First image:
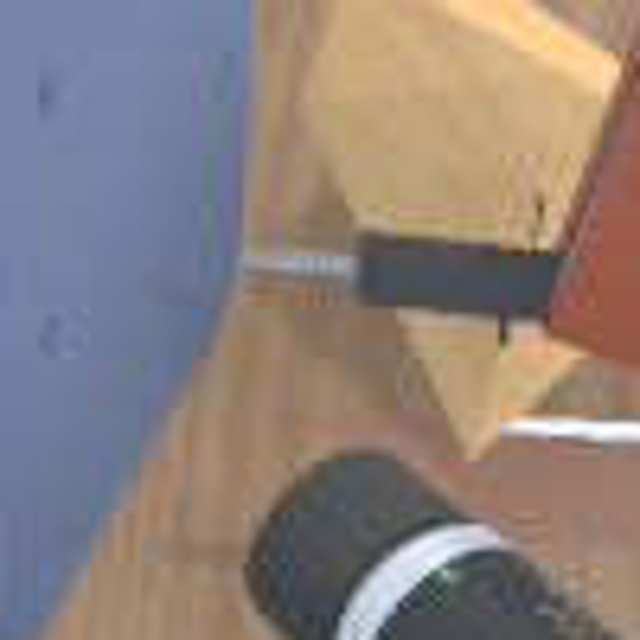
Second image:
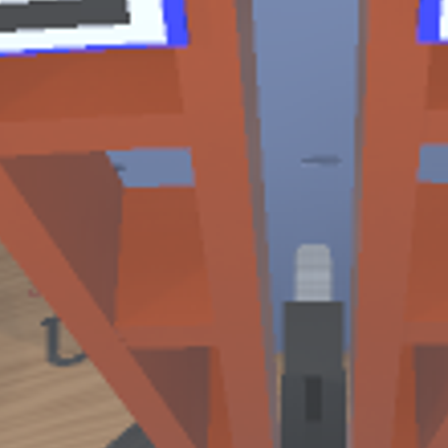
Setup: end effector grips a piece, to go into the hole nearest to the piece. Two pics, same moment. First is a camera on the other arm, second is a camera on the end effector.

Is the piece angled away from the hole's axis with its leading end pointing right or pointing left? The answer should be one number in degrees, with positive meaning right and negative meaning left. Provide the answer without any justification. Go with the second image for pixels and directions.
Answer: -10
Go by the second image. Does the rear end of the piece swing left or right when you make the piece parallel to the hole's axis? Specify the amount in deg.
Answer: 10° left
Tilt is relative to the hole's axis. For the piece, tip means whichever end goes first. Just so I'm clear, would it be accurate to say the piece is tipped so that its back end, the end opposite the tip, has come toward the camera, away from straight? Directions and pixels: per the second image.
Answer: Yes
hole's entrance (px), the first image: (145, 198)
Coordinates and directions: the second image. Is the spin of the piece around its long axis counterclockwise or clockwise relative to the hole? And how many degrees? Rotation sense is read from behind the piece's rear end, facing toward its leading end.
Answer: Can't tell exactly from this view: somewhere between 42° clockwise and 4° clockwise. I'd look again from closer, or from another side.
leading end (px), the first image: (241, 253)
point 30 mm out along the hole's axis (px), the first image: (451, 260)
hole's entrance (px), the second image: (320, 161)
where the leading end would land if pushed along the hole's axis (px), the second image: (328, 188)
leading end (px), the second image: (313, 246)
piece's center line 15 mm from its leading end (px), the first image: (398, 270)
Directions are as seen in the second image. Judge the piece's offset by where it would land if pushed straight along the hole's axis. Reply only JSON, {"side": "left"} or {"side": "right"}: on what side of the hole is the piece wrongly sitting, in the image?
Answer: {"side": "right"}
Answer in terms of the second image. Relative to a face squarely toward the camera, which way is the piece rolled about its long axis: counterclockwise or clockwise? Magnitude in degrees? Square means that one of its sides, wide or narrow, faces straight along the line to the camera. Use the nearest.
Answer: Can't tell exactly from this view: somewhere between 5° clockwise and 33° counterclockwise. I'd look again from closer, or from another side.
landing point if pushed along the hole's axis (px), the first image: (145, 233)
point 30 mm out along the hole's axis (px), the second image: (266, 356)
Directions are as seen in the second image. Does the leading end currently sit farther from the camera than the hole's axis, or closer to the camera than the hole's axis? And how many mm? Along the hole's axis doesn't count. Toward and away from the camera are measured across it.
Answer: 4 mm farther
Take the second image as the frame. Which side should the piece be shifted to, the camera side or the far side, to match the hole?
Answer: The camera side, 4 mm.
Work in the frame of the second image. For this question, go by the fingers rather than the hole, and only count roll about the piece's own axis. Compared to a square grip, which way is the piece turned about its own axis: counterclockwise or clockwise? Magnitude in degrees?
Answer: Can't tell exactly from this view: probably between 25° clockwise and 13° counterclockwise. I'd look again from closer, or from another side.
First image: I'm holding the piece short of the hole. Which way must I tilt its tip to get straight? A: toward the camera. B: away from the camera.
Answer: B
